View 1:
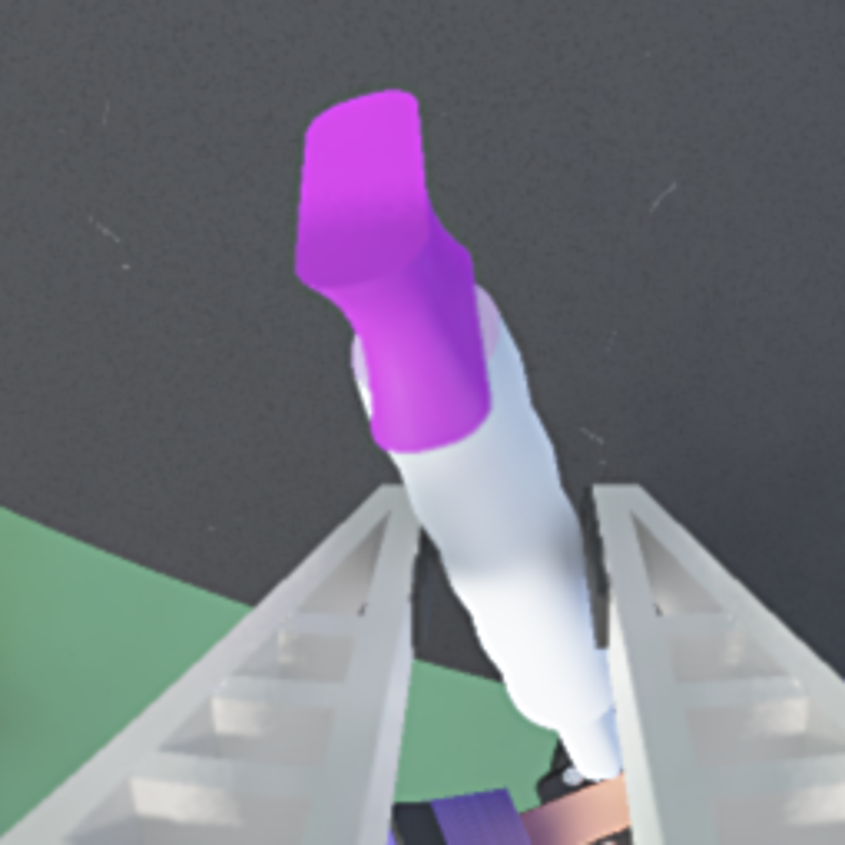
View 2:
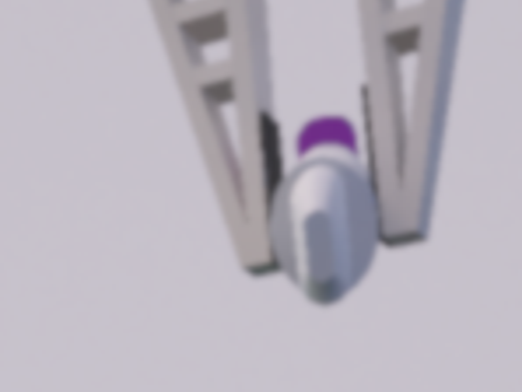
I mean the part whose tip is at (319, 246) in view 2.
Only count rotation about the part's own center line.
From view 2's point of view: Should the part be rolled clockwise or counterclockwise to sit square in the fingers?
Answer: counterclockwise
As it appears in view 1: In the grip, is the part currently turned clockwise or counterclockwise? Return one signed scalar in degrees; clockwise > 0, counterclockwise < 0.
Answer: -6.9
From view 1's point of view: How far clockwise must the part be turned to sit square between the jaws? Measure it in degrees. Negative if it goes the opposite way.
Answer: 6.9
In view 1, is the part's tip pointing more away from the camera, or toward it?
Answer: away
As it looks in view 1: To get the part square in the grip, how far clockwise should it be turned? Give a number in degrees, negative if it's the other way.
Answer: 6.9
